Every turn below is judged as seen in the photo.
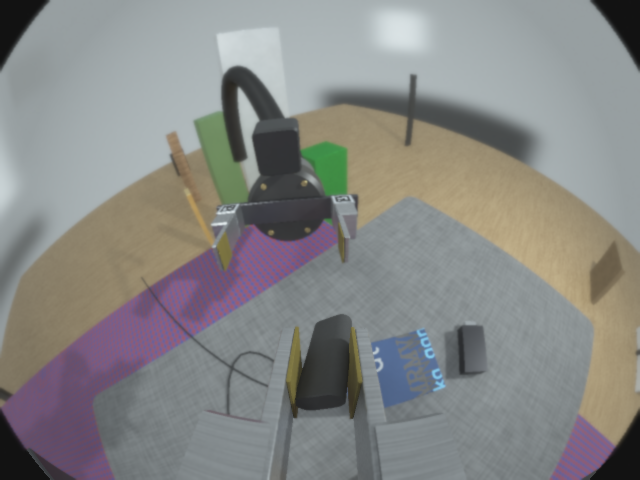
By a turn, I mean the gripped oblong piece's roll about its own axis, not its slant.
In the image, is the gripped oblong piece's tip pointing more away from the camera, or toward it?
Away

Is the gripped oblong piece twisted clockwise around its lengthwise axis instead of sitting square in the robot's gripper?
No
